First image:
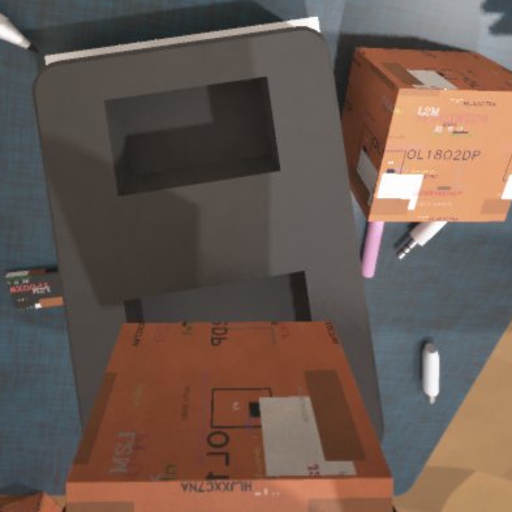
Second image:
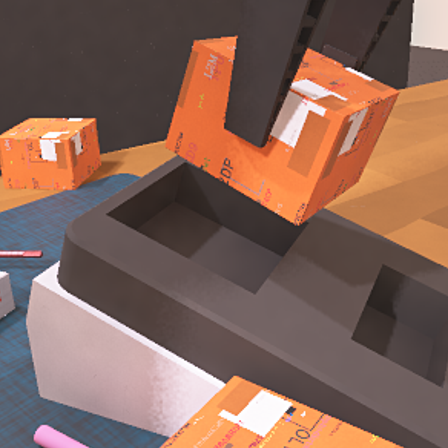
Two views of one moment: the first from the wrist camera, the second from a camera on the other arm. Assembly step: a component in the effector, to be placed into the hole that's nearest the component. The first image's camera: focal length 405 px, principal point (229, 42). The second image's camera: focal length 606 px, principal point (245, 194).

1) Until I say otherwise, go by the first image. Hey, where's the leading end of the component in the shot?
(227, 426)

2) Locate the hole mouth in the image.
(227, 376)

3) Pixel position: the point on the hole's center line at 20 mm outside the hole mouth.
(230, 429)

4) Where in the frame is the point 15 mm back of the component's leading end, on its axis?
(228, 486)

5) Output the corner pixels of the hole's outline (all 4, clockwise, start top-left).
(123, 300), (304, 270), (330, 449), (150, 483)

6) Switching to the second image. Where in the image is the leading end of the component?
(267, 165)

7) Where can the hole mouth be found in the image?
(215, 219)

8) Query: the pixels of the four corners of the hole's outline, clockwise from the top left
(105, 214), (185, 161), (309, 222), (255, 294)

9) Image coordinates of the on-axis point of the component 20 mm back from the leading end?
(284, 119)

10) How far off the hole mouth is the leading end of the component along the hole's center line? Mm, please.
32.8 mm

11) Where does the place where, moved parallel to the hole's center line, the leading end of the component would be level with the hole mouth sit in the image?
(242, 233)

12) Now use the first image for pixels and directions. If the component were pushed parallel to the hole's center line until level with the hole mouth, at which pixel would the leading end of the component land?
(224, 339)

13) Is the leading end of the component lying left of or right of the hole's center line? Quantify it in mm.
0.6 mm left

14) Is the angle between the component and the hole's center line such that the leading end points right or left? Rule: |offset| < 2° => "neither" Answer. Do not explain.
neither

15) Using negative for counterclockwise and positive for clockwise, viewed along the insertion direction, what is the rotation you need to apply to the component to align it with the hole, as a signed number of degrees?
-8°

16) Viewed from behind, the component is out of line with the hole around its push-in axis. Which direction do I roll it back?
Counterclockwise

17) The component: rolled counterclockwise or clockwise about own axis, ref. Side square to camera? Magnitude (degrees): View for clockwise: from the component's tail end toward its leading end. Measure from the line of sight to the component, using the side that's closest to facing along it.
1° clockwise

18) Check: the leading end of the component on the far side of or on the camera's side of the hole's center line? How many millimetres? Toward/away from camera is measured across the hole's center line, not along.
13.0 mm to the camera's side

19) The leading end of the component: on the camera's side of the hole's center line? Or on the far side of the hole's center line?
camera's side
